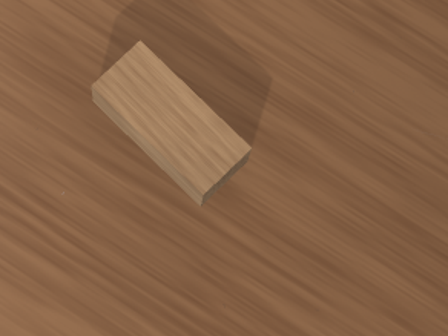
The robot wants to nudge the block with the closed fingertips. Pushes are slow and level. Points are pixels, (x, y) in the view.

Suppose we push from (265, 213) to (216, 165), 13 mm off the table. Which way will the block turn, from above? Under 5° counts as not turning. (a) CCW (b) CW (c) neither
c
